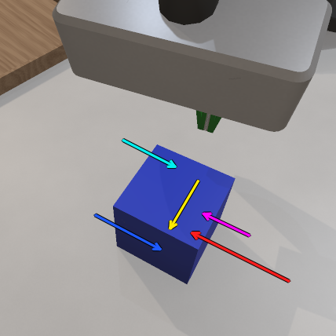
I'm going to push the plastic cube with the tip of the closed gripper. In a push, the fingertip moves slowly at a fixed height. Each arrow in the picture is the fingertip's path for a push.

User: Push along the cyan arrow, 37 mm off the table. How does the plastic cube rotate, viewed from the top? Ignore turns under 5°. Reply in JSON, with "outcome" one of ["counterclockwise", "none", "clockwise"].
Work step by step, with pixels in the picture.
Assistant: The push goes from (123, 140) to (175, 166).
In the picture, it goes mostly right.
The center of mass is at (172, 214). Projected to the push's height, it's at (174, 201).
The push's line passes above the center of mass.
Pushing right, above the center of mass, turns it clockwise.
Answer: {"outcome": "clockwise"}
